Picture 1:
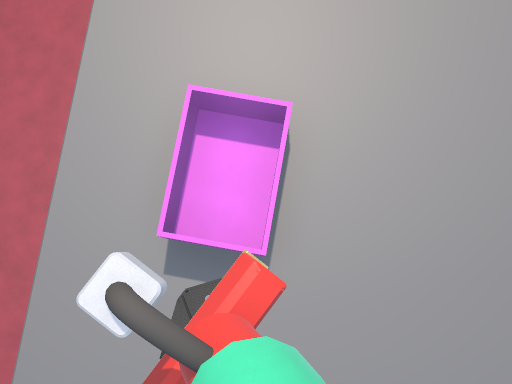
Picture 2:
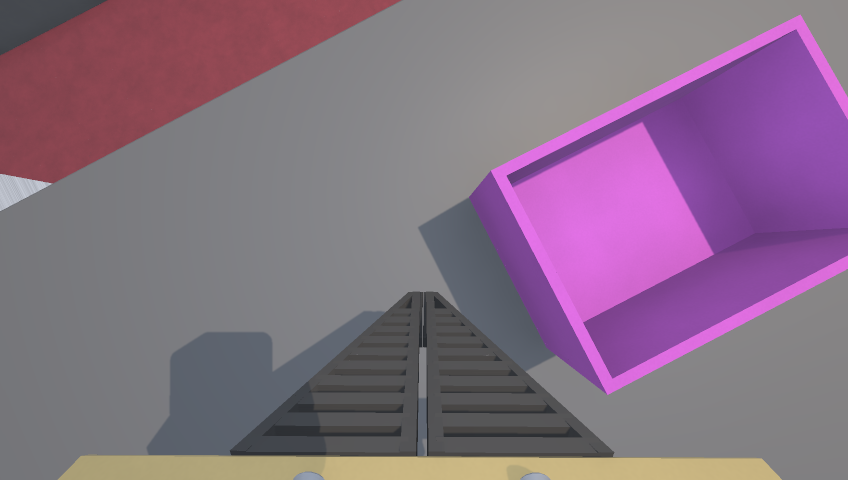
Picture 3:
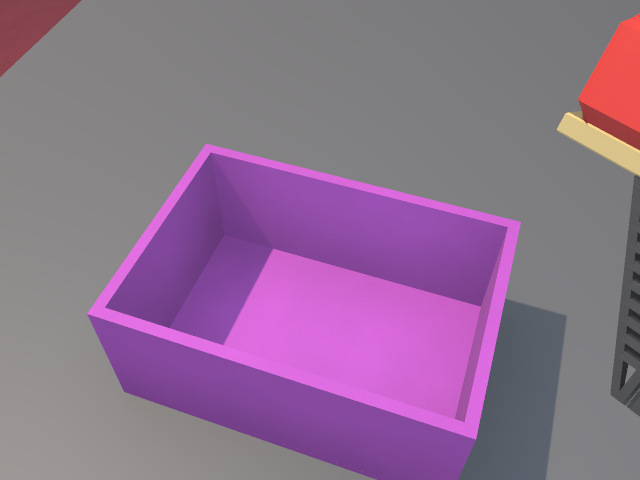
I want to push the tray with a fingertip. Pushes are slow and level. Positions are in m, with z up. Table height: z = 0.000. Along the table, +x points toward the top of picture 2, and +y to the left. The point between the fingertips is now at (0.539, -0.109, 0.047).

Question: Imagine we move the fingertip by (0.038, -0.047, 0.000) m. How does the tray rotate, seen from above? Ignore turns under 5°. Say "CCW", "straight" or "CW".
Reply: CW
